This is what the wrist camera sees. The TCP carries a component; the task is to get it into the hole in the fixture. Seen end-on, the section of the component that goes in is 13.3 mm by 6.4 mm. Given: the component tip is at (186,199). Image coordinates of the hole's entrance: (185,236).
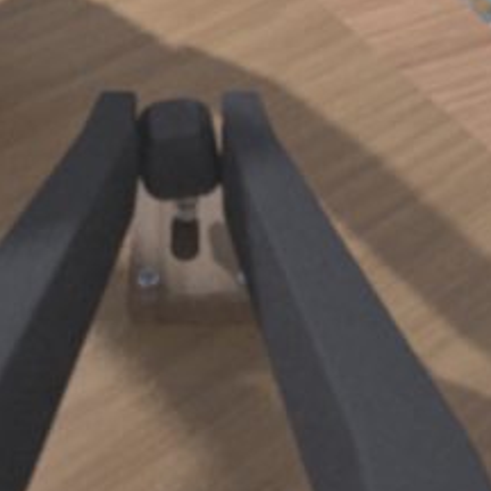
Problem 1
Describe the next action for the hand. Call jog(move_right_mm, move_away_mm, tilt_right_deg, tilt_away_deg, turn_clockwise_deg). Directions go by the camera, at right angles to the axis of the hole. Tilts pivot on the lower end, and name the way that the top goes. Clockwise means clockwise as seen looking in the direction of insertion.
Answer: jog(-0.5, -5.5, 4, 0, 7)
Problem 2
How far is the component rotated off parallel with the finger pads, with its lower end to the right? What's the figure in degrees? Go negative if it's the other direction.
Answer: 4
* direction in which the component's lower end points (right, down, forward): [0.07, 0.64, 0.77]
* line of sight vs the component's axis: 33 degrees
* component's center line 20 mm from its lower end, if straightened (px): (185,154)
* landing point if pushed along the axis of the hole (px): (186,218)
